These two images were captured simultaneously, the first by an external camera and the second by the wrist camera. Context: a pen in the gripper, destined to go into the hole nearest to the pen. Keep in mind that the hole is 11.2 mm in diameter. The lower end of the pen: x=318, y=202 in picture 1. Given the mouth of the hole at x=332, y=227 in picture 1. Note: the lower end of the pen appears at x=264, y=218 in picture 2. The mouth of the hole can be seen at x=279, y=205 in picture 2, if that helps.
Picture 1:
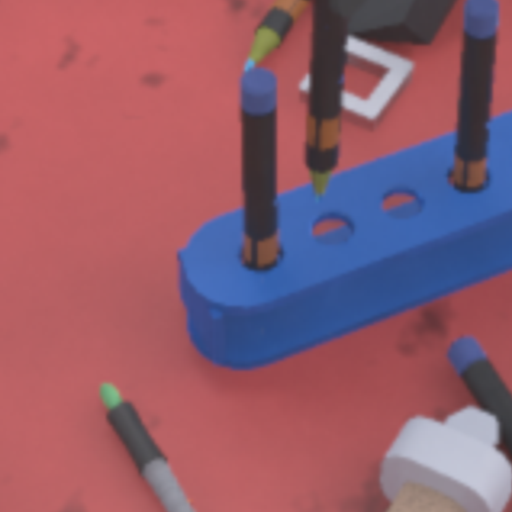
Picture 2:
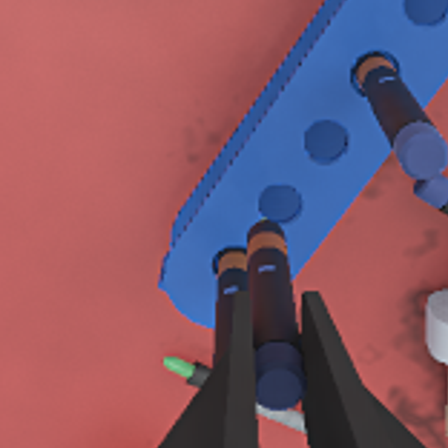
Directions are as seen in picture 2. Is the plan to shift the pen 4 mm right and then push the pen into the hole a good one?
No. Swing the pen's rear end 4 degrees to the far side, pivoting on its leading end. Then make that move, and guide it straight in.
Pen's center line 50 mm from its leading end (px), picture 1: x=327, y=67
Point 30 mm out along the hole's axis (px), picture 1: x=333, y=154
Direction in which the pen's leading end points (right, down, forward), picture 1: [-0.09, 0.79, 0.60]
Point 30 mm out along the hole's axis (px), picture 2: x=284, y=250
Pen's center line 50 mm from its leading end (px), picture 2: x=270, y=291
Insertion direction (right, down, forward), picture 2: [0.00, -0.38, 0.92]
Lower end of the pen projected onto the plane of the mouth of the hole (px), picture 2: x=263, y=207
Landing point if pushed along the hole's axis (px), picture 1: x=318, y=222
